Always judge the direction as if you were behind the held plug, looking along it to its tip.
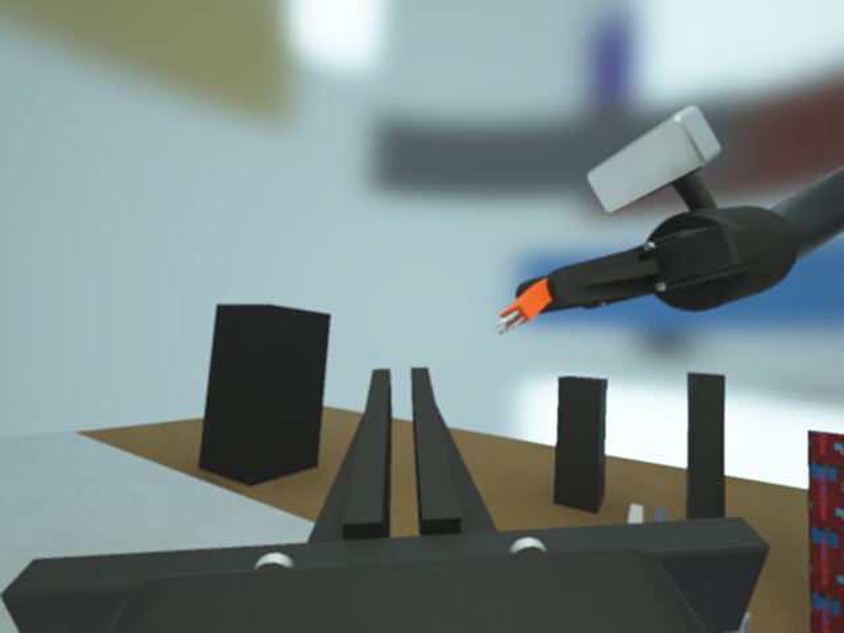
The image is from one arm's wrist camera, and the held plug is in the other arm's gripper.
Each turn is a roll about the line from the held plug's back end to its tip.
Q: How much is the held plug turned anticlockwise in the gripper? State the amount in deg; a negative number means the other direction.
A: -7
